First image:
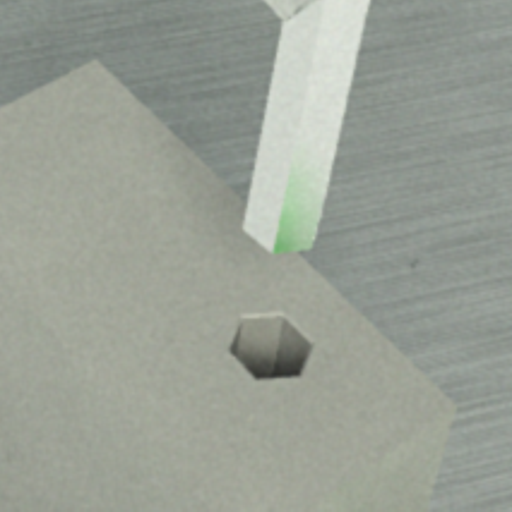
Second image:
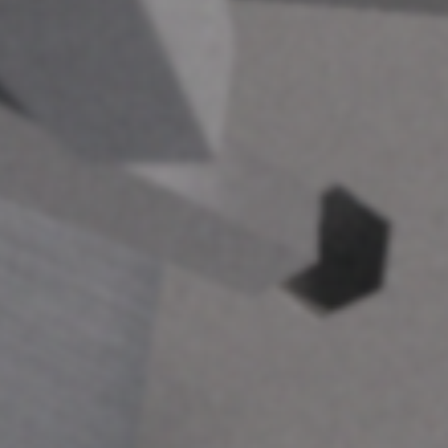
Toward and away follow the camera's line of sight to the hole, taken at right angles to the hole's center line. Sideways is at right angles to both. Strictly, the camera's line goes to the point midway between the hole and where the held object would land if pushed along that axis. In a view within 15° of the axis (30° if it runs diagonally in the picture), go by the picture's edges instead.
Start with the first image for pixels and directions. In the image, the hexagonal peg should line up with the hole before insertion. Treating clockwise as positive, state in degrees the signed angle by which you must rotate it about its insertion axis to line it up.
+5°

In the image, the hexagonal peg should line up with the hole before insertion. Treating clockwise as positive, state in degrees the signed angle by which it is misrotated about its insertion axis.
-5°

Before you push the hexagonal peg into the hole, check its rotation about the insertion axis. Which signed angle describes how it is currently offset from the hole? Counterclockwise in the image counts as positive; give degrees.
+5°

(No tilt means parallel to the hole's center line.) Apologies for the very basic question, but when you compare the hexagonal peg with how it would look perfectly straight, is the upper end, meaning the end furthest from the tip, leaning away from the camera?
Yes

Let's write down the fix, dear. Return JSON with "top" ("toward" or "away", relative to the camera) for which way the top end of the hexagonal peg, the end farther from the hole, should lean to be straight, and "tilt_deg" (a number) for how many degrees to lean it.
{"top": "toward", "tilt_deg": 2}

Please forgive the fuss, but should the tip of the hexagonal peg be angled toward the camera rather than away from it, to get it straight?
No

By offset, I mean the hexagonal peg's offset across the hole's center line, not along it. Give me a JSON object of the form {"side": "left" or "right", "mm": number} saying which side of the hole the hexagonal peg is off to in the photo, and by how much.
{"side": "left", "mm": 1.0}

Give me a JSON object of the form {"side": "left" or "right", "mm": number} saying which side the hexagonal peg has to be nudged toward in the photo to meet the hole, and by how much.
{"side": "right", "mm": 1.0}
